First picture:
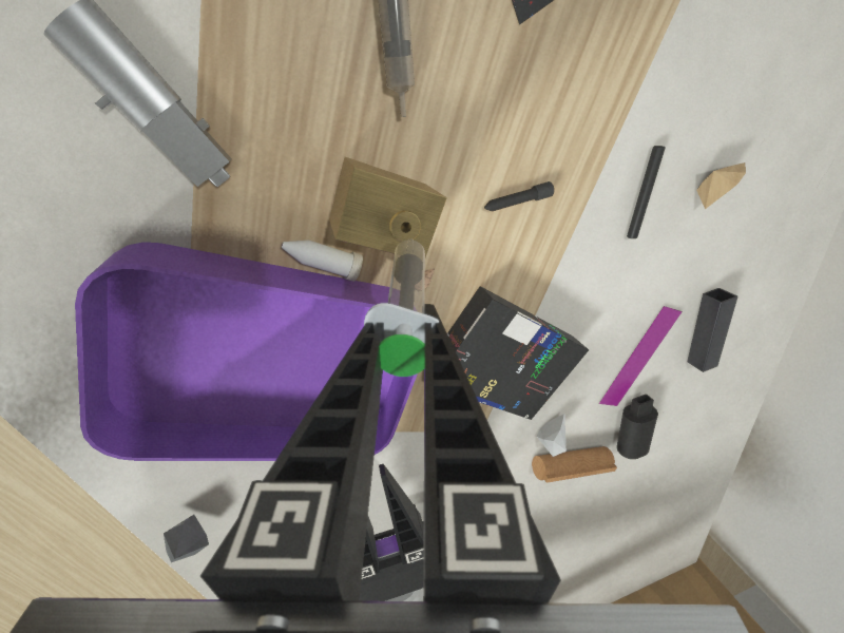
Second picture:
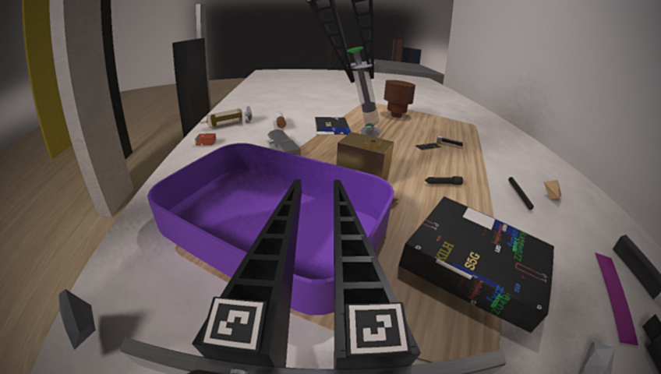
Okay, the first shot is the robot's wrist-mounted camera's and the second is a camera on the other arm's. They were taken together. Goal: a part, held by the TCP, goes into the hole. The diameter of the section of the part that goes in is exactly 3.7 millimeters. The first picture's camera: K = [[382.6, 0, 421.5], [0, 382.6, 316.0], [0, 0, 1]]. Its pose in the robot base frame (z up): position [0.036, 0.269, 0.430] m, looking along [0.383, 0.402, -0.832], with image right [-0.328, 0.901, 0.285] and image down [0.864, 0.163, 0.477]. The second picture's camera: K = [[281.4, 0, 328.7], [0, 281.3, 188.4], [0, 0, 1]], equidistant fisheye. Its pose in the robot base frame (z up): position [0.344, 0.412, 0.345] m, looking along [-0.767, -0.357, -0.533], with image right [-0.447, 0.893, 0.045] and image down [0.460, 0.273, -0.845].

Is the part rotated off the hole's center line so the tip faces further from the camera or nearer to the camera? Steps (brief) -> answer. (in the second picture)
If it were straight, the part would be seen about 70° from end-on
It's seen about 63° from end-on
Its rear end leans 70 - 63 = 7° nearer to the camera, so its tip points further from the camera
Answer: further
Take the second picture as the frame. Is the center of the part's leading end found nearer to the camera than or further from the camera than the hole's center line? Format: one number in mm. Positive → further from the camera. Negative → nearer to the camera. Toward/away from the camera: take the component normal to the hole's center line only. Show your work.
The second picture: tip at (374,134), hole at (373,141)
The first picture: tip at (410,240), hole at (406,227)
Let g be the gap along the axis, d the offset away from the second picture's camera, and s the offset to the right in the second picture
s ≈ 0.4 mm
In the second picture it looks 7.0 mm out along the axis: 0.93 g + 0.37 d = 7.0
In the first picture it looks 6.7 mm out along the axis: 0.37 g - 0.68 d + 0.64 s = 6.7
Solving: g = 9.3 mm, d = -4.4 mm
Answer: -4.4
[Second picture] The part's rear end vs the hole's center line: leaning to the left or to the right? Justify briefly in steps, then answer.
Tip at (374,134)
50 mm back along its center line: (364,89)
If it were straight, that would be at (379,87)
The difference has a component of 14.7 px to the left
At about 1.04 px/mm, that's 14.7 / 1.04 = 14.1 mm
Its rear end leans asin(14.1 / 50) = 16° that way, so its tip points to the right
Answer: left
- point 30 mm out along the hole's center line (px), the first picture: (421,245)
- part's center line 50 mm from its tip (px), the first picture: (407,292)
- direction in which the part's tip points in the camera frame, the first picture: [0.01, -0.59, 0.81]
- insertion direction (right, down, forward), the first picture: [-0.28, -0.48, 0.83]
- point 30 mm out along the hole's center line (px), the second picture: (376,114)
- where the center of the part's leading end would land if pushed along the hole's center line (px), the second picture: (373,142)
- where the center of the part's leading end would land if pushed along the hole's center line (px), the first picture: (406,235)
